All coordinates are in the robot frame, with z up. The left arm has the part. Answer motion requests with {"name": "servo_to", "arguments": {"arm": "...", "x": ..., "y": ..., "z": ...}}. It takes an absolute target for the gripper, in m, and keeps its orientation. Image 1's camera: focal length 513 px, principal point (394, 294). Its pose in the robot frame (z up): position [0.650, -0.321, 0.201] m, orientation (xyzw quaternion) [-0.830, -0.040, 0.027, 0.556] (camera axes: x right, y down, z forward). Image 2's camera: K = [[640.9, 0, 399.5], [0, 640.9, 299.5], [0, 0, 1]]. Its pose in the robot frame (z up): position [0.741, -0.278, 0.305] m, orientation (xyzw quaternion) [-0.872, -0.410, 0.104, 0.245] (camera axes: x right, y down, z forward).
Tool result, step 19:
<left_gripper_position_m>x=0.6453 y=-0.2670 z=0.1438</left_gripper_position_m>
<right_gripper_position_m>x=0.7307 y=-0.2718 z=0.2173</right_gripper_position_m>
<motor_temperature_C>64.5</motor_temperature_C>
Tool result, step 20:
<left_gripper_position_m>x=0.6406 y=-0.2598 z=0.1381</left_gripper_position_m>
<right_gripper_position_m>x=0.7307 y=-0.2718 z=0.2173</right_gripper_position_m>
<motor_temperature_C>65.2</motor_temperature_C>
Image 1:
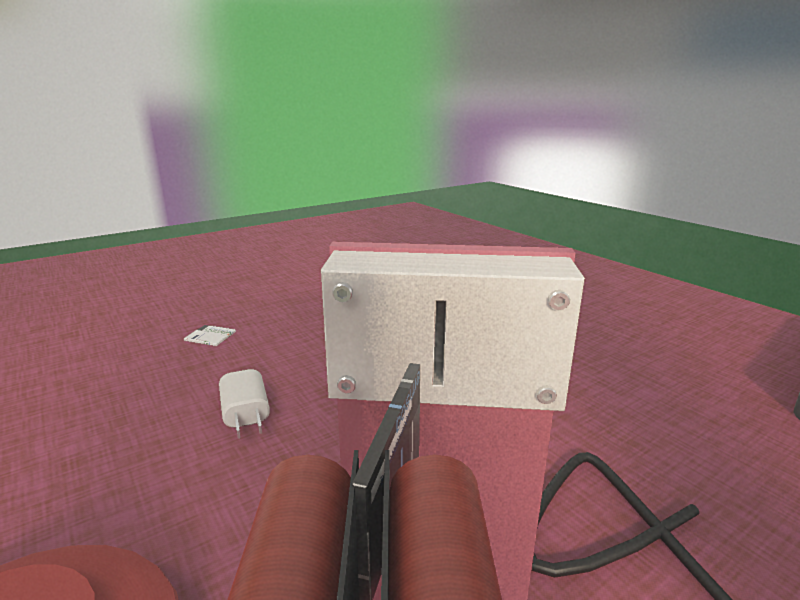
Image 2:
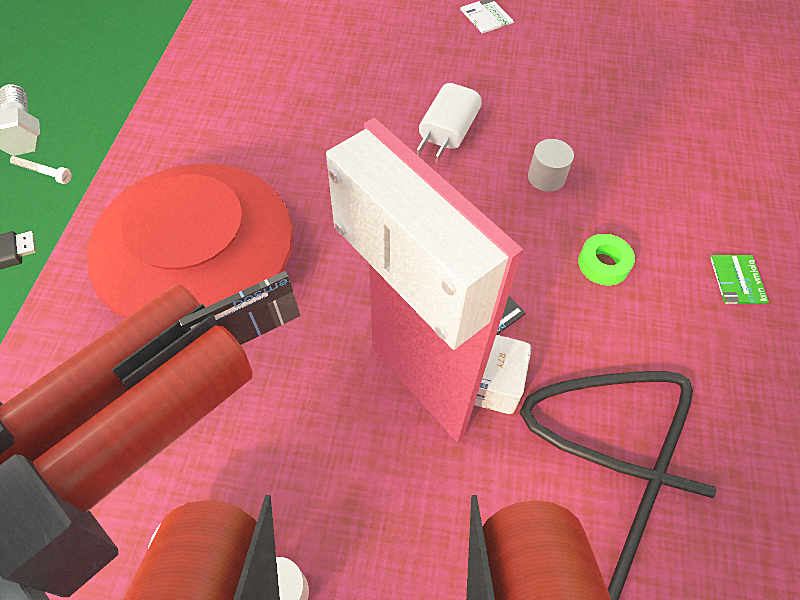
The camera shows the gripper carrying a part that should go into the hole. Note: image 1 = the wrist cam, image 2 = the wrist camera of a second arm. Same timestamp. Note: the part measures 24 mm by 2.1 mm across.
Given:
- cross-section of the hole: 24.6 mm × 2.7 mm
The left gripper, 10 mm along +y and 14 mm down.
{"name": "servo_to", "arguments": {"arm": "left", "x": 0.6406, "y": -0.2498, "z": 0.1241}}
